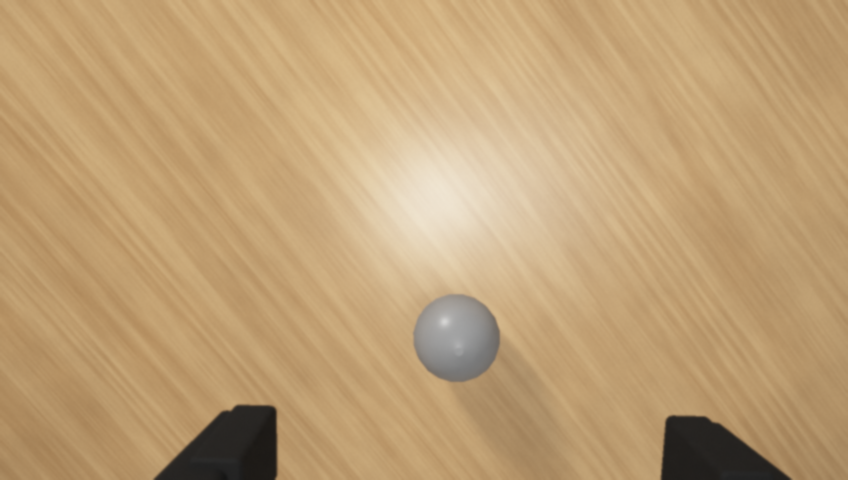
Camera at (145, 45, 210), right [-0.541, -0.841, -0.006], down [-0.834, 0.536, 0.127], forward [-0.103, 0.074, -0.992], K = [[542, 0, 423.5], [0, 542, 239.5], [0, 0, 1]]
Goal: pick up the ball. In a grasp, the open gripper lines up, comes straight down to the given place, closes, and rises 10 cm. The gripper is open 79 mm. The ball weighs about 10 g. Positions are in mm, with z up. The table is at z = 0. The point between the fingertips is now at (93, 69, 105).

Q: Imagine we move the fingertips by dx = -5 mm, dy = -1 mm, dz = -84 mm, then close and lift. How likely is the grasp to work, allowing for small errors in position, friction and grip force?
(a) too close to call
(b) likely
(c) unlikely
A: a

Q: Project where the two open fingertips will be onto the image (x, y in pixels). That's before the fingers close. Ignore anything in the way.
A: (350, 335) and (569, 340)

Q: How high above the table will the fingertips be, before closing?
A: 20 mm
